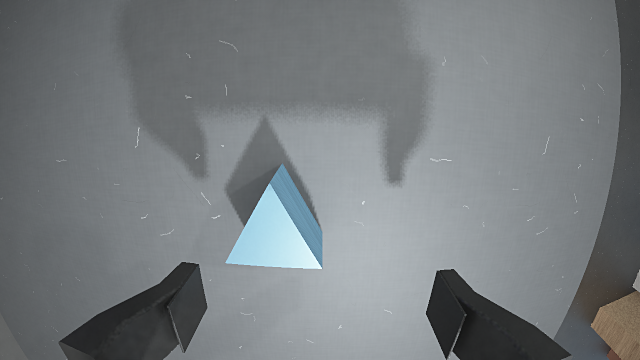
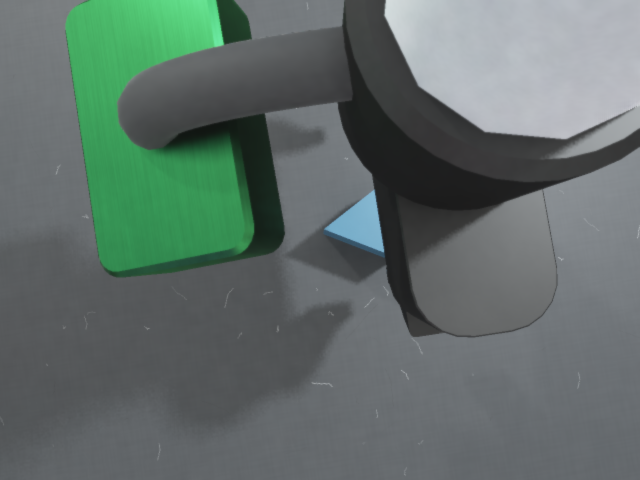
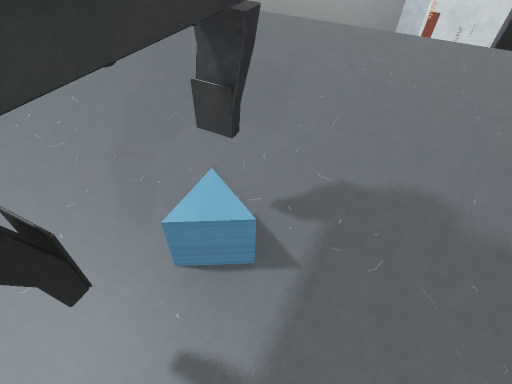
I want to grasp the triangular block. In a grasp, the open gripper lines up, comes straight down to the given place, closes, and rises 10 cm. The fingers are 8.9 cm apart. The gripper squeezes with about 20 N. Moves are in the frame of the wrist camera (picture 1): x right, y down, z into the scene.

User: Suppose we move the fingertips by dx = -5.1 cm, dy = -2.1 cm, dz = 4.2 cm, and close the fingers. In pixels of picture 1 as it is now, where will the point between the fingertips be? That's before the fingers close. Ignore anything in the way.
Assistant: (220, 222)

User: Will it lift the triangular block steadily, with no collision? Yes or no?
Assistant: No
